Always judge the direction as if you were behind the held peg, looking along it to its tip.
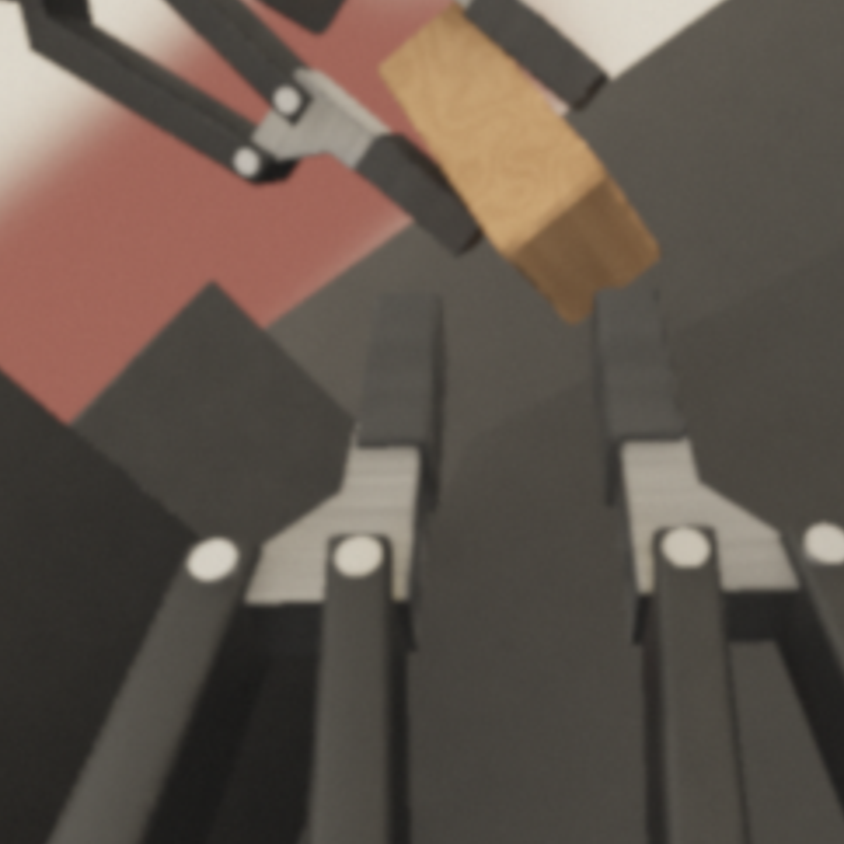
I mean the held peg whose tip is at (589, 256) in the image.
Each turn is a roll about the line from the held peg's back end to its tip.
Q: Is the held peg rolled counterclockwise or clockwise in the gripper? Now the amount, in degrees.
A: counterclockwise, 15 degrees

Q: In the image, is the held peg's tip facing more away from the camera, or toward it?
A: toward

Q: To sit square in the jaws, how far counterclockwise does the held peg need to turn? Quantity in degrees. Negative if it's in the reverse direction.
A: -15
